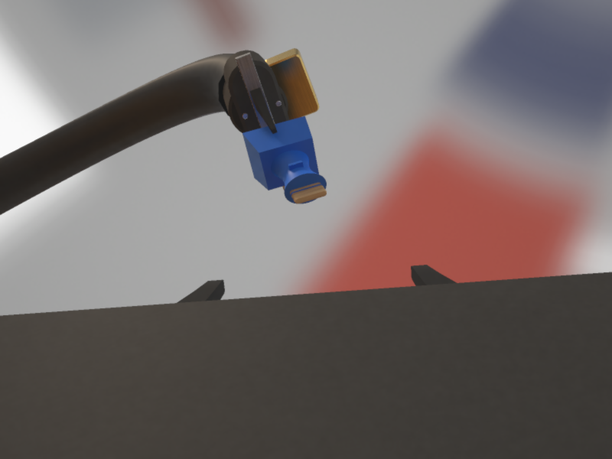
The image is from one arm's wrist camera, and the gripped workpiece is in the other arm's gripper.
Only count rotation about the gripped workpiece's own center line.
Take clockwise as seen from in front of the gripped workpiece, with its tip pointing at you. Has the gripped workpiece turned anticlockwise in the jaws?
No
